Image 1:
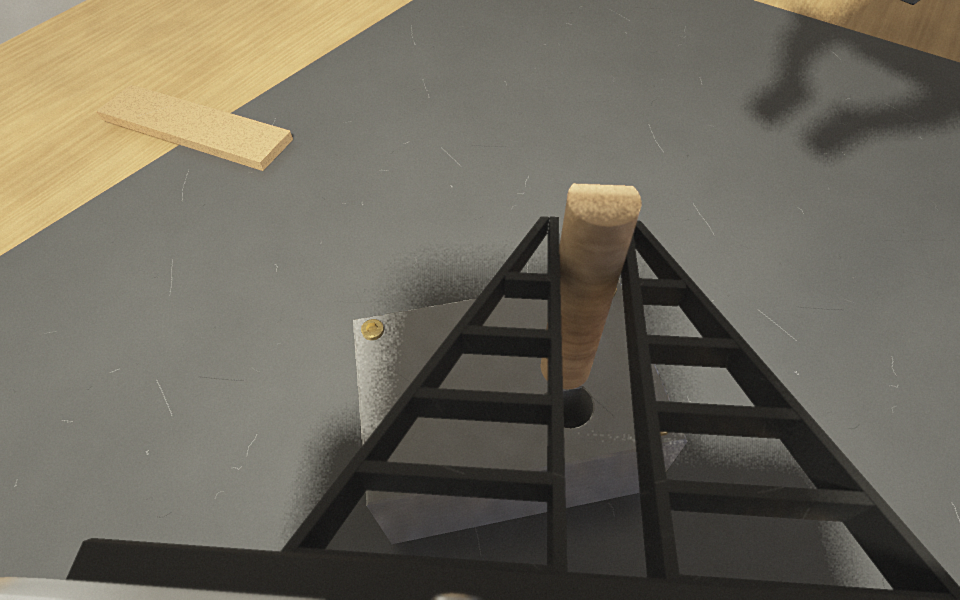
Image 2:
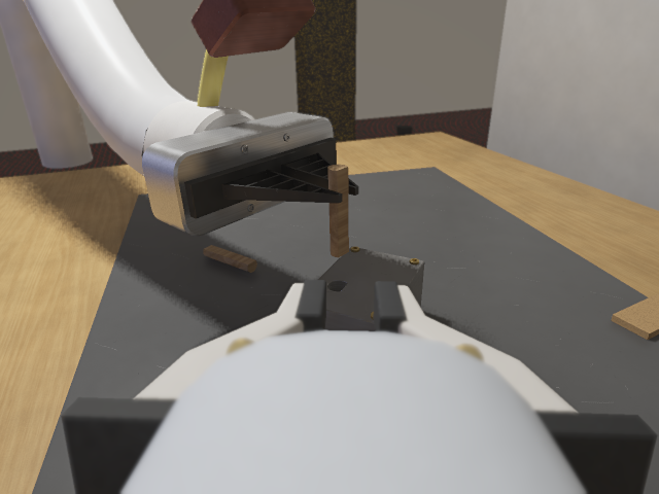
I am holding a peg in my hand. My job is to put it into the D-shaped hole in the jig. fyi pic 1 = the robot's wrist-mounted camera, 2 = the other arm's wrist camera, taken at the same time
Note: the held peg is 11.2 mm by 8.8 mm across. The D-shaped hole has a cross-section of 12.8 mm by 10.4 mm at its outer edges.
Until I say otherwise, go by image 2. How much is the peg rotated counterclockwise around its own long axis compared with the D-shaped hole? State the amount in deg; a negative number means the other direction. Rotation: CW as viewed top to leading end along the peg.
-14.8
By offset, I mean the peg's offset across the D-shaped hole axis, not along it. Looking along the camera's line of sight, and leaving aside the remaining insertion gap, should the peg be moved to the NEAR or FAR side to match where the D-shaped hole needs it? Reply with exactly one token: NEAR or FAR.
NEAR
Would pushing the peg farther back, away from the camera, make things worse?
Yes
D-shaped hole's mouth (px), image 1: (568, 404)
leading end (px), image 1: (565, 367)
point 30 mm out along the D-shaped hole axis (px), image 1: (582, 343)
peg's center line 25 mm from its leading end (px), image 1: (580, 303)
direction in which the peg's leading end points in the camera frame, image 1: [0.01, 0.58, 0.81]
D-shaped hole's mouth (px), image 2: (338, 285)
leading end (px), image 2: (339, 253)
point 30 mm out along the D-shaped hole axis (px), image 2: (337, 240)
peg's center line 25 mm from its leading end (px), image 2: (339, 214)
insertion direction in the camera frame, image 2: [0.02, 0.90, 0.44]
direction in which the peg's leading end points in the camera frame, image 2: [0.03, 0.89, 0.46]
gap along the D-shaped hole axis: 21 mm
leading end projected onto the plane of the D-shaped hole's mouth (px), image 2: (340, 283)
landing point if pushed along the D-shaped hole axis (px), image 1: (557, 406)
